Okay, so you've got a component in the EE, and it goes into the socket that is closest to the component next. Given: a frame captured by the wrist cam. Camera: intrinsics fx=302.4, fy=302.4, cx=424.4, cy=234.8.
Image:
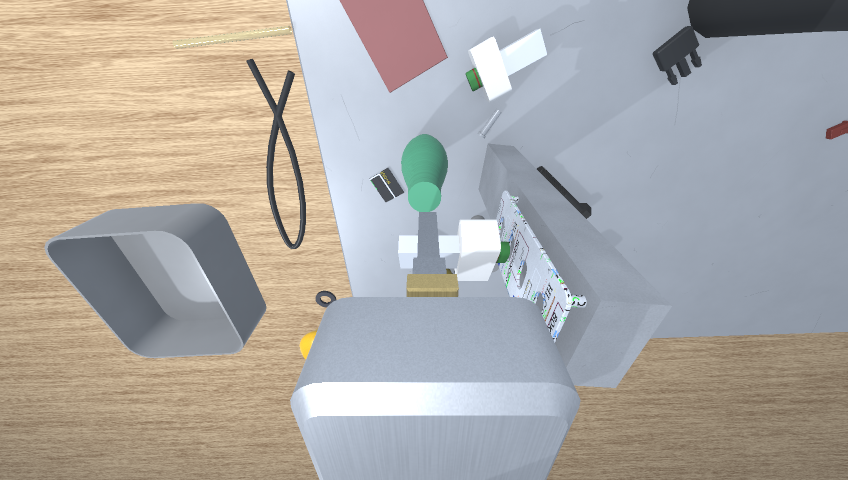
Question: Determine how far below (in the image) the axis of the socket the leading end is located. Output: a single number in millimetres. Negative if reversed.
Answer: +2.2

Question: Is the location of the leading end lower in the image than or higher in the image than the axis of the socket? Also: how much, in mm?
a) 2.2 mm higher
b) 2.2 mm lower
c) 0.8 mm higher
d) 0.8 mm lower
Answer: b

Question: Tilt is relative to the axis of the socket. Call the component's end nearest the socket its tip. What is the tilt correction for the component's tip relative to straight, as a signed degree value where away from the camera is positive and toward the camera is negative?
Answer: +3°

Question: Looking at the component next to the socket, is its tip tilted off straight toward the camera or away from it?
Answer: Its tip is tilted off toward the camera.

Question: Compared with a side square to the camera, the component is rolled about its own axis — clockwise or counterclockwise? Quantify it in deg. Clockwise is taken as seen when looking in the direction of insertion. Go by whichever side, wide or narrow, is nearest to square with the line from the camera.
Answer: counterclockwise, 29 degrees

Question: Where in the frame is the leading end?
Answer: (506, 252)

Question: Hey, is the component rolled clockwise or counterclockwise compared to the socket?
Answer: clockwise

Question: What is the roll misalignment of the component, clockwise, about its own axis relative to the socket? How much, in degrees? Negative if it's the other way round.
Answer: +27

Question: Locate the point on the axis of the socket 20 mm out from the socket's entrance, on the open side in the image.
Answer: (477, 246)

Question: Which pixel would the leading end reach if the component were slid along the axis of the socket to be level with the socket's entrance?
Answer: (508, 252)

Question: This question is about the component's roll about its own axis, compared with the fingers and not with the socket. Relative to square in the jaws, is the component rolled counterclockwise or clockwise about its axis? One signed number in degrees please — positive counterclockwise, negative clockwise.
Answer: -27

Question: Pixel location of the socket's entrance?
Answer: (510, 248)
